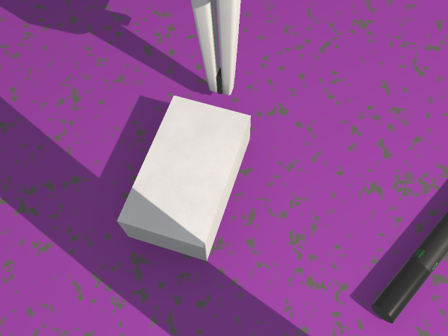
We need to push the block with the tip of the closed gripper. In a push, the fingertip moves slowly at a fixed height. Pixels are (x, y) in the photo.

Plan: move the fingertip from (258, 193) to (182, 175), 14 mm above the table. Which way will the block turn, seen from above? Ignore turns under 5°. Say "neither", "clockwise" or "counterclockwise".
neither
